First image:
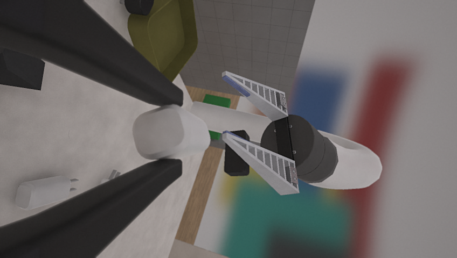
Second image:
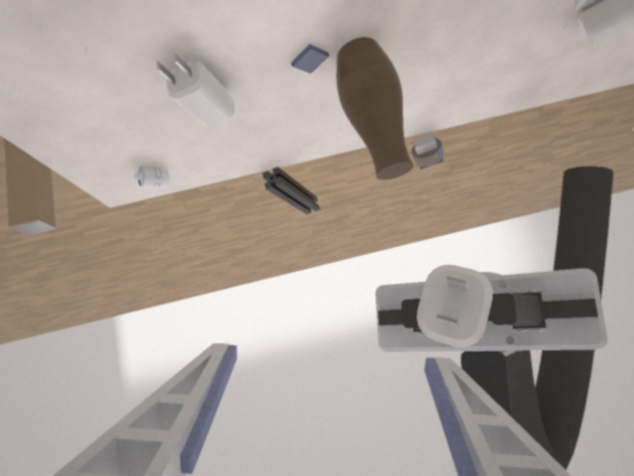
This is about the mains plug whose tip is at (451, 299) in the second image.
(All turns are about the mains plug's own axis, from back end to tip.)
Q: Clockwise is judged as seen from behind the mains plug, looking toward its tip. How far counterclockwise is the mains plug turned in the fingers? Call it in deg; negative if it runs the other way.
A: 19
